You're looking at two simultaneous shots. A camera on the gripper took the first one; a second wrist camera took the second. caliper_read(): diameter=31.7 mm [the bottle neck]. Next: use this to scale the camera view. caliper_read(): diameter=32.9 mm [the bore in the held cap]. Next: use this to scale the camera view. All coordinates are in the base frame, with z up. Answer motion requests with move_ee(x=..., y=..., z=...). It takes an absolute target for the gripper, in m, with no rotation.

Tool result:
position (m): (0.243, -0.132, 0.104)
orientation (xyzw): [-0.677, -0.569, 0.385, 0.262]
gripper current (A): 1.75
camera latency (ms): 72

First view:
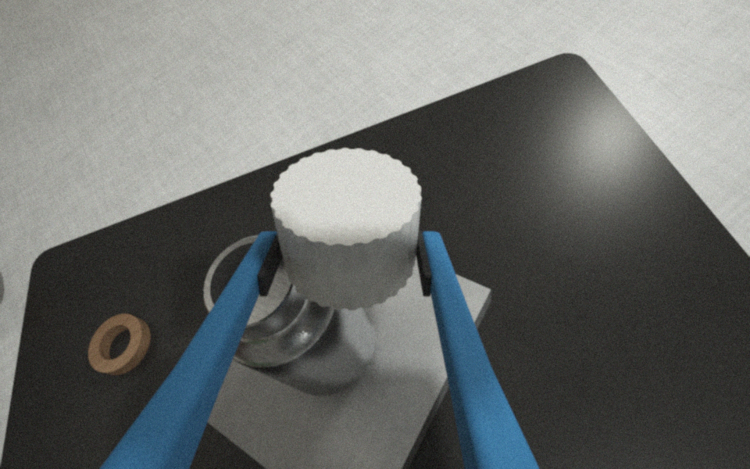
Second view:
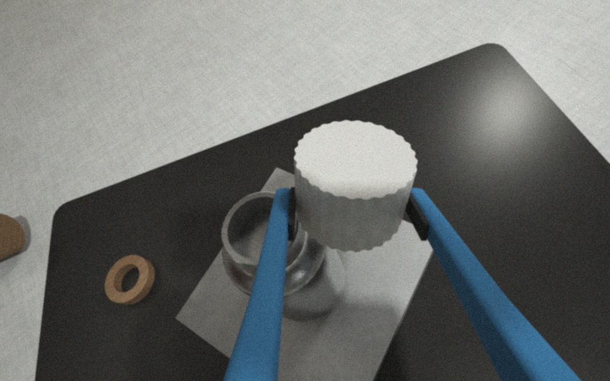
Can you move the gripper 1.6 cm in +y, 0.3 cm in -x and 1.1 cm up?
move_ee(x=0.240, y=-0.116, z=0.115)

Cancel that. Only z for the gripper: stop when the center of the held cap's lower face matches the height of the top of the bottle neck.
move_ee(x=0.243, y=-0.132, z=0.096)
